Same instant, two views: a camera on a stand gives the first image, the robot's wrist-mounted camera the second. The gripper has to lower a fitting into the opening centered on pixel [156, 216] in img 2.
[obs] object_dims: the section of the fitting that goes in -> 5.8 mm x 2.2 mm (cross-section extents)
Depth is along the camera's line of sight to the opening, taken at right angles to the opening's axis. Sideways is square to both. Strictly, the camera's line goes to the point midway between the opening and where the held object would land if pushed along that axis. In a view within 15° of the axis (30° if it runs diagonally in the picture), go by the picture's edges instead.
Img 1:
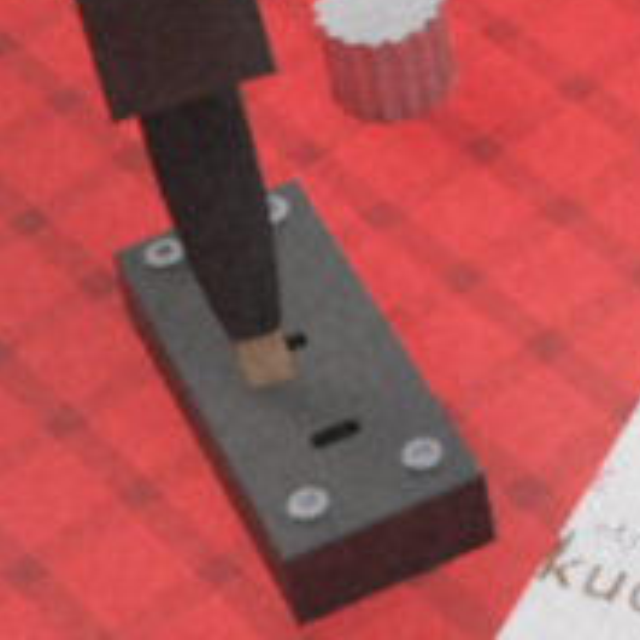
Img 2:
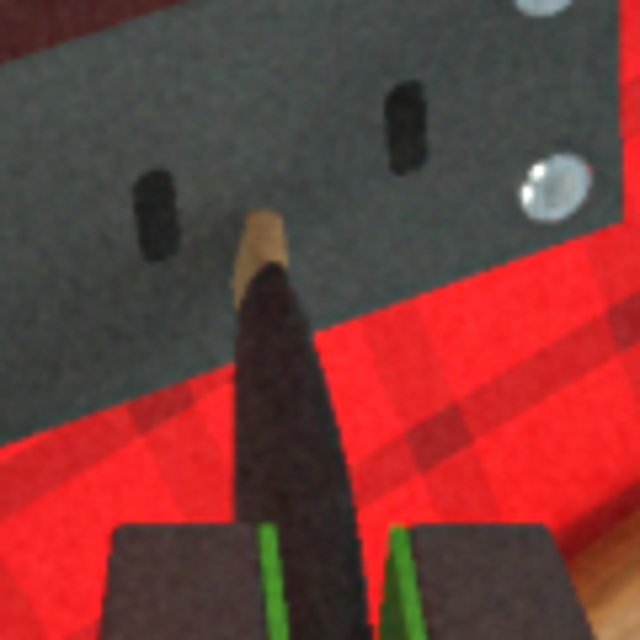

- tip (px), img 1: (269, 380)
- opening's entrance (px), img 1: (283, 347)
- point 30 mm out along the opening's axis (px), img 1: (243, 163)
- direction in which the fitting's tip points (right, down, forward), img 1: [0.25, 0.94, 0.23]
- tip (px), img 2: (256, 249)
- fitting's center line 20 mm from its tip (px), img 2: (282, 446)
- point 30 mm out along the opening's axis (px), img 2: (381, 485)
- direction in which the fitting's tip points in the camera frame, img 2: [0.00, -0.66, 0.75]
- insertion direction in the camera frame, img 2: [-0.34, -0.59, 0.73]
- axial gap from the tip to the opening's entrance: 1.2 mm
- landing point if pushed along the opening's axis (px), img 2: (248, 239)
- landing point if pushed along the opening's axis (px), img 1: (271, 388)
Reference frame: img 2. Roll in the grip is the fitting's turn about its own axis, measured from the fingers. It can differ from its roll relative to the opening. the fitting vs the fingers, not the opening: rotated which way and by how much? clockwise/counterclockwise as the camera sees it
clockwise, 8°
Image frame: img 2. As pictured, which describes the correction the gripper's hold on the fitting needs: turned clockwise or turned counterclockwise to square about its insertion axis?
It needs to be turned counterclockwise.
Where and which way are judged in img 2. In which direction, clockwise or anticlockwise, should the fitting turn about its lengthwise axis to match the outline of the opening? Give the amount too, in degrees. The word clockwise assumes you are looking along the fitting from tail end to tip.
17° anticlockwise
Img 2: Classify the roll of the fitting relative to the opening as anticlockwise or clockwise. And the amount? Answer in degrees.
17° clockwise
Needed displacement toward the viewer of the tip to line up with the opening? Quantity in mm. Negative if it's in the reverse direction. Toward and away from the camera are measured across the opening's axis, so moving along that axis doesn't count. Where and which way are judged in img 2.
5.9
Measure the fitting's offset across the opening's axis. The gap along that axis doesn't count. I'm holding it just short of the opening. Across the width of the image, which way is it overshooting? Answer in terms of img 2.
To the right.
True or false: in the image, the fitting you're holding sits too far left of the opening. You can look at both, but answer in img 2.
False
